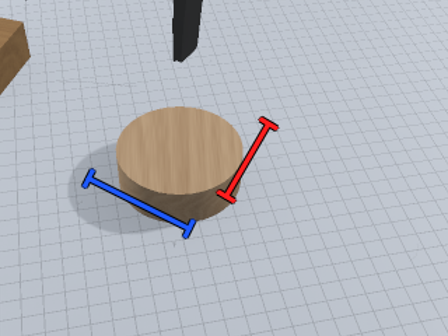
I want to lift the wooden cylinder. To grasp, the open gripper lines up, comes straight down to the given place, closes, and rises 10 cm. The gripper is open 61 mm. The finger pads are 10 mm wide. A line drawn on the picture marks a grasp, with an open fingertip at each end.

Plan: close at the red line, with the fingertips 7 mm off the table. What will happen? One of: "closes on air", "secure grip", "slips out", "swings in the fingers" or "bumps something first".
bumps something first
